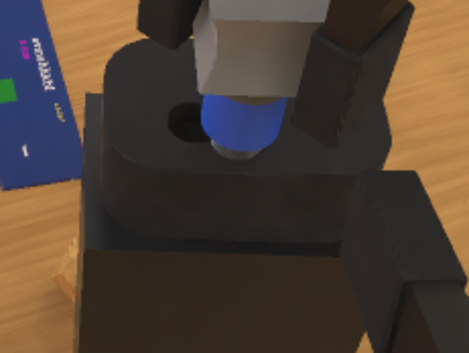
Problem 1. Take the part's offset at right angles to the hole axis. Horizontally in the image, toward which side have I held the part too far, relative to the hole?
The right.
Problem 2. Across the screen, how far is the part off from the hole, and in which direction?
7.1 mm to the right
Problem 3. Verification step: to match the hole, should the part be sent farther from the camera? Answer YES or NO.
YES
